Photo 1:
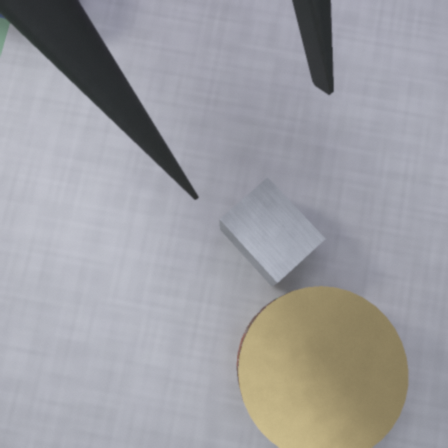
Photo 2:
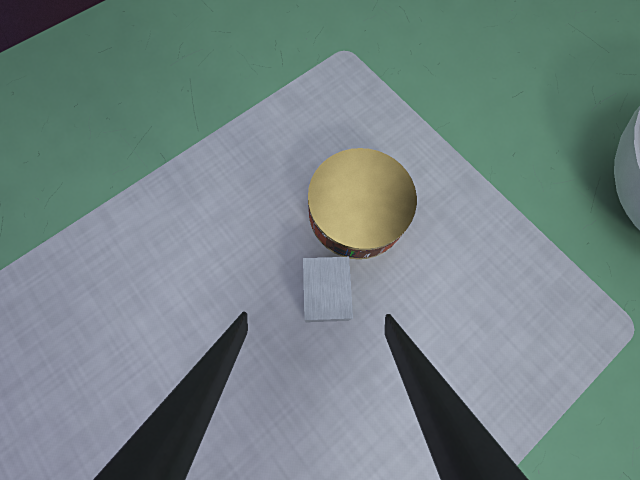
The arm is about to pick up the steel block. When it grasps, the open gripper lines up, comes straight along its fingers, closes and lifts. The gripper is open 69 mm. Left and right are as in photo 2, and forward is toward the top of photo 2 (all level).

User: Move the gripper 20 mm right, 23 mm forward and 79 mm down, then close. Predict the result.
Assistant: It's held firmly, and lifts cleanly.

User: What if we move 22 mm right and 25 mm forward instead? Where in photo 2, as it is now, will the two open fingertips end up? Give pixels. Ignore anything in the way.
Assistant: (293, 272) and (424, 274)

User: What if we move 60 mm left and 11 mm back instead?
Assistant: (123, 344) and (264, 346)

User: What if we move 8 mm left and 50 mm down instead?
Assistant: (251, 325) and (357, 326)

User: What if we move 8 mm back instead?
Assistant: (246, 337) and (385, 339)
